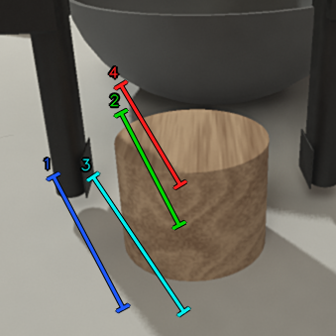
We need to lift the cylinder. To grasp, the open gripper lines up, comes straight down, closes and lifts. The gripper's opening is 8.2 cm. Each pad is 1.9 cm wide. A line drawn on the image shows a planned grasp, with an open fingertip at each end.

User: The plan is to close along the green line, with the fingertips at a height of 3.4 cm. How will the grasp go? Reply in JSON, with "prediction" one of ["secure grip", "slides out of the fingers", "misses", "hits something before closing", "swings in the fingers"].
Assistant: {"prediction": "secure grip"}
